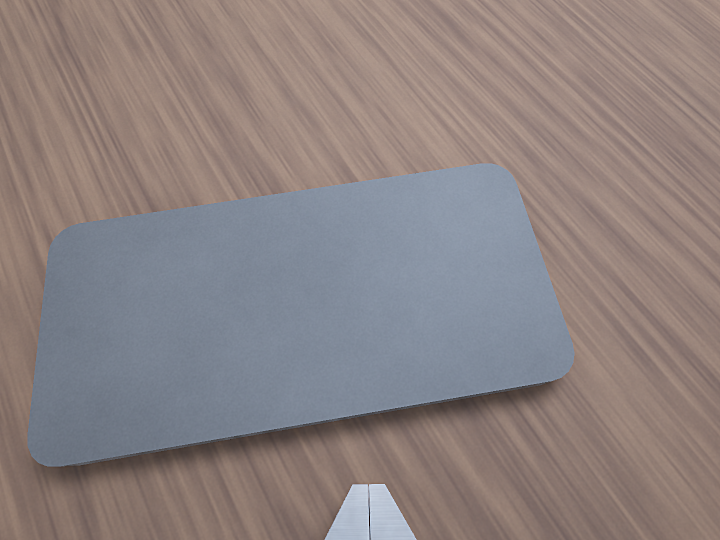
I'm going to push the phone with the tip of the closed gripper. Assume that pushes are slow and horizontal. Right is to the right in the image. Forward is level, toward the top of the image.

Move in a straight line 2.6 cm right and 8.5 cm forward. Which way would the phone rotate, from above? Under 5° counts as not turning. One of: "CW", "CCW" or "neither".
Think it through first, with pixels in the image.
The push goes from [368, 496] to [440, 224].
In the image, it goes mostly up.
The center of mass is at [299, 300].
The push's line passes right of the center of mass.
Pushing up, right of the center of mass, turns it counterclockwise.
Answer: CCW

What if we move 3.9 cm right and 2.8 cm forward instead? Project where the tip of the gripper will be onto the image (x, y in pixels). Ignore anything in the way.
[499, 391]

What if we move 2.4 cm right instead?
[456, 496]
